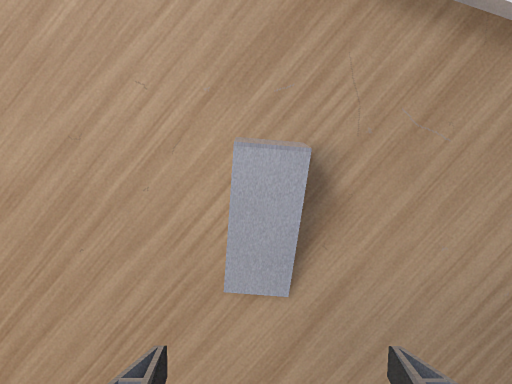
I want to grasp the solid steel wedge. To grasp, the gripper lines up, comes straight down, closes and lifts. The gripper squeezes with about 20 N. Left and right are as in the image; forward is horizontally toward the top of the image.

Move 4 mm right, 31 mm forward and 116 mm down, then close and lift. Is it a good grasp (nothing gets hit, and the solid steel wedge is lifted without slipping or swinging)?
Yes.

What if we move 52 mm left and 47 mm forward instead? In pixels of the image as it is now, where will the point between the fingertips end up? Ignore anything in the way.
(110, 218)

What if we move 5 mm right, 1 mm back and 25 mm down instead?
(287, 331)

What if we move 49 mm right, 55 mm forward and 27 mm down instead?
(410, 180)

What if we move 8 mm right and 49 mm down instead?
(290, 302)
